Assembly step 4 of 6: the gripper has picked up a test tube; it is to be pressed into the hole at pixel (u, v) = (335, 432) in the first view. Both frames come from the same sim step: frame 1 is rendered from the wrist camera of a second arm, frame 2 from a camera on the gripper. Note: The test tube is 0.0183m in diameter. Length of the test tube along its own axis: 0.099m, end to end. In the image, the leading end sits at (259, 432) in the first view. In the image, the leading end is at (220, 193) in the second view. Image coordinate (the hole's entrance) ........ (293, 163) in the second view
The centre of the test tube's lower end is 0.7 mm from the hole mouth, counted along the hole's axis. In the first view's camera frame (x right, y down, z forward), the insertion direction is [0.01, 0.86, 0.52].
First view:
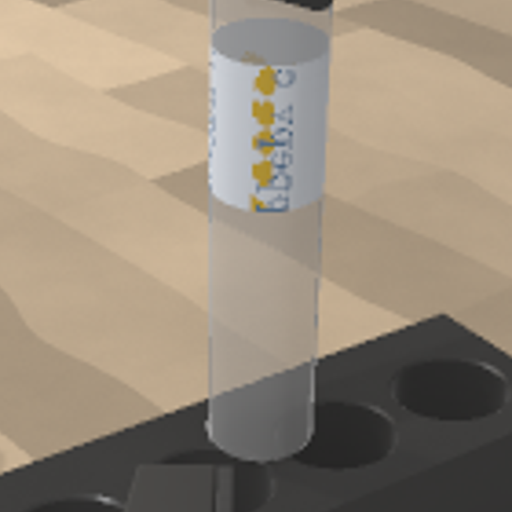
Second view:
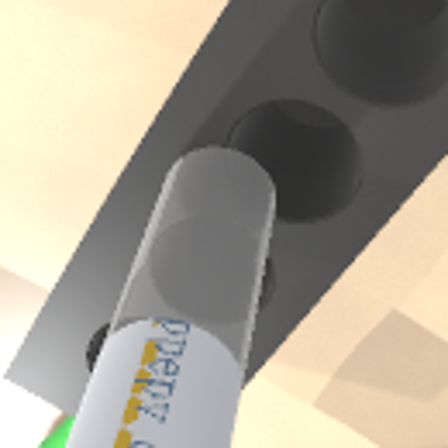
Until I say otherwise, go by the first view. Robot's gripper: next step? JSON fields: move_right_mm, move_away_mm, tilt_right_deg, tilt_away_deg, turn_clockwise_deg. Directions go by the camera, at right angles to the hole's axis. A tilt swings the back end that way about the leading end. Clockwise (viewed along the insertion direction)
{"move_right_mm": 13.3, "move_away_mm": 1.3, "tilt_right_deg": -2, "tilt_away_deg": 4, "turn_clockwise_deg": 0}
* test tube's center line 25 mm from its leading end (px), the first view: (263, 313)
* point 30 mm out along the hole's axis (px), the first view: (338, 282)
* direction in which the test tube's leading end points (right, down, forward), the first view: [-0.02, 0.82, 0.57]
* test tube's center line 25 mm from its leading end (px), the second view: (198, 273)
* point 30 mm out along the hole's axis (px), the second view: (267, 248)
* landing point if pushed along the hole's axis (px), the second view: (221, 191)
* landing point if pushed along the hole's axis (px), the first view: (259, 436)
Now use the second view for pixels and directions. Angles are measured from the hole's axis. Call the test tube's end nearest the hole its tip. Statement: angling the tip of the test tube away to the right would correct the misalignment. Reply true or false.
true
